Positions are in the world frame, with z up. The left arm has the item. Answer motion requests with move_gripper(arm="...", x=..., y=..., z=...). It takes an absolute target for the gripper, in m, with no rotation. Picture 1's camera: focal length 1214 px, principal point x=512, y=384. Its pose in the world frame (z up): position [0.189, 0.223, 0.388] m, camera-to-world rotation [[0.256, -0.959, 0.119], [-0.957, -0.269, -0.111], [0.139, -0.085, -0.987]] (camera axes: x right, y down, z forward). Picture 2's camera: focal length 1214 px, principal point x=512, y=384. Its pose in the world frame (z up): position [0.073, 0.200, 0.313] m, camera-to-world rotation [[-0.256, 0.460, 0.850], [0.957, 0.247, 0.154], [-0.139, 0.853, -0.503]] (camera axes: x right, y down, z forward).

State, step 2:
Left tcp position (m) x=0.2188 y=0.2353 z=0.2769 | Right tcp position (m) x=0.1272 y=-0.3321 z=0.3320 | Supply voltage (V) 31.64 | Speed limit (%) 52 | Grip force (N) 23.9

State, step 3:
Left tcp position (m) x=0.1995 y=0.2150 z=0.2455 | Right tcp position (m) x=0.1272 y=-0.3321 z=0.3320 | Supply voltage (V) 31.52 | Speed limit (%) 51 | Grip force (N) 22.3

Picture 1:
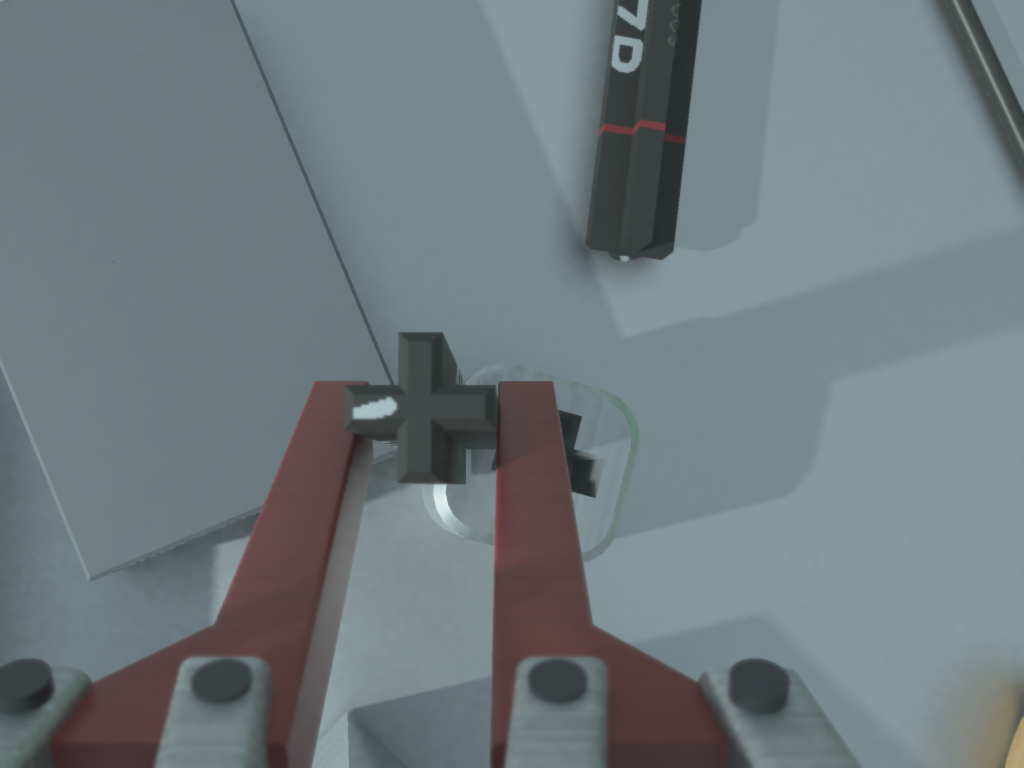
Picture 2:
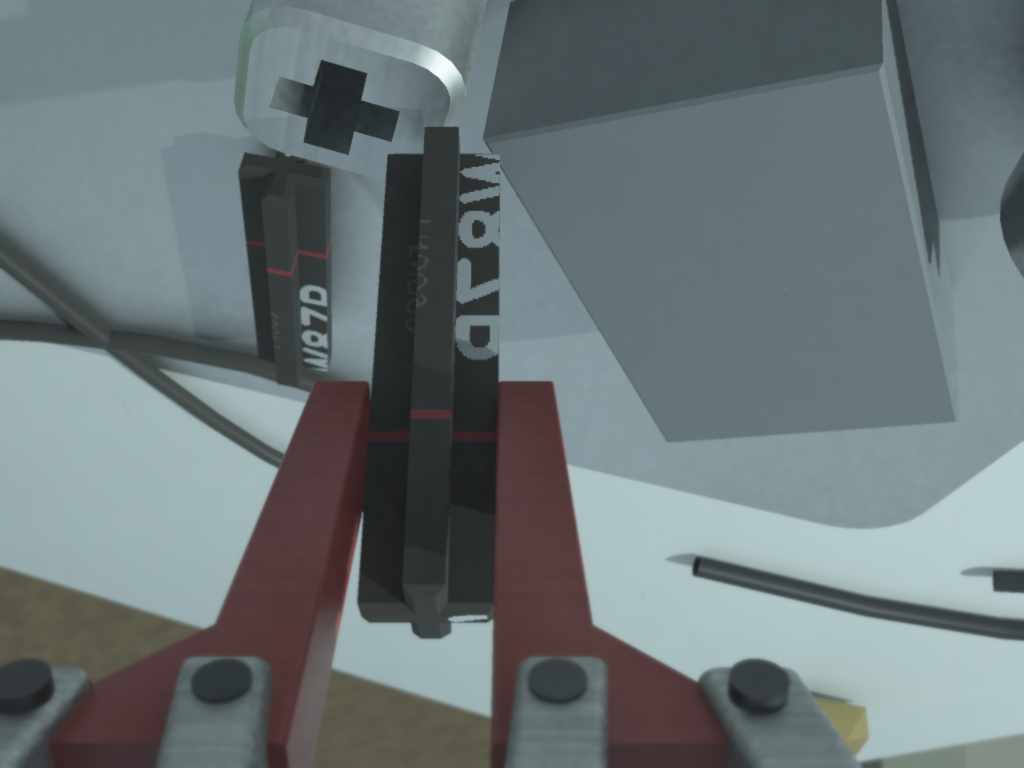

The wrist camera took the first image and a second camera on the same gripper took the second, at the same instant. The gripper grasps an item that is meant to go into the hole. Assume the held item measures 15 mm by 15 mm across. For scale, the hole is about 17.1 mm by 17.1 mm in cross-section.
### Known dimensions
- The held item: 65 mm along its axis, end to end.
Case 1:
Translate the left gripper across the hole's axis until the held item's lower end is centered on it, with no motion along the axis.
move_gripper(arm="left", x=0.1994, y=0.1991, z=0.2455)
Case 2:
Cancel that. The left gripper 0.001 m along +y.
move_gripper(arm="left", x=0.1995, y=0.2160, z=0.2455)
